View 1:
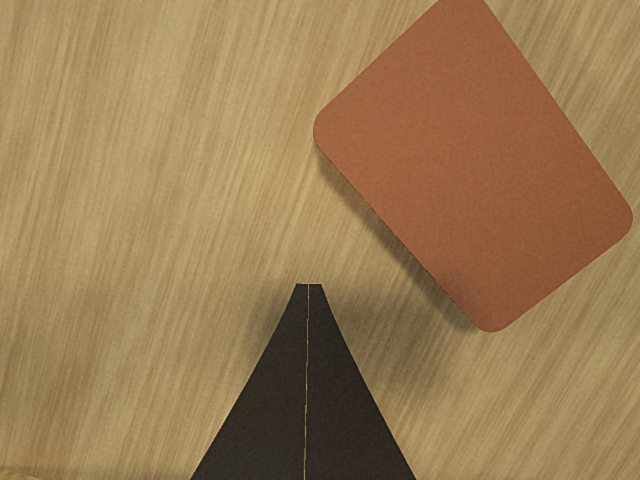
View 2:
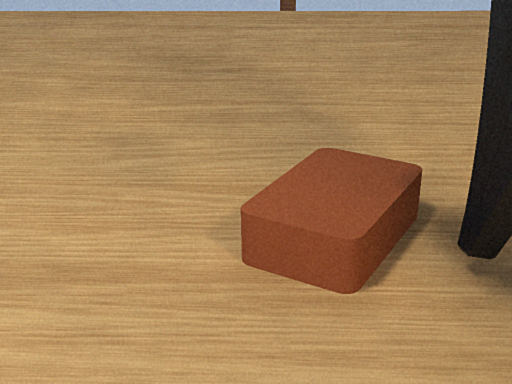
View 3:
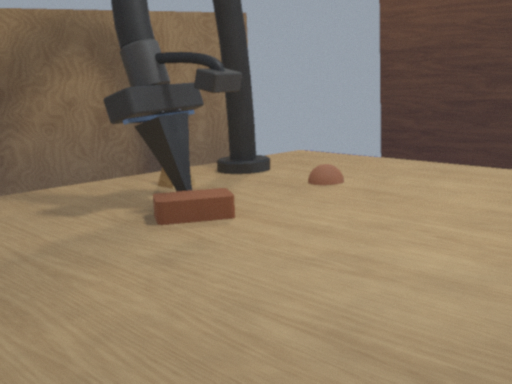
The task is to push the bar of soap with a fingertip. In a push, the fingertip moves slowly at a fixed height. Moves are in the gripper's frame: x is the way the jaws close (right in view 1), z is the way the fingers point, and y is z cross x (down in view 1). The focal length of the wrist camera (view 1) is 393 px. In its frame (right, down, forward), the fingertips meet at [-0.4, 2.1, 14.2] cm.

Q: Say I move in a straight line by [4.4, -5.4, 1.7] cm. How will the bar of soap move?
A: It slides, and turns clockwise by about 25° (seen from above).

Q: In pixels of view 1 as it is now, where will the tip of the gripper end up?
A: [447, 137]
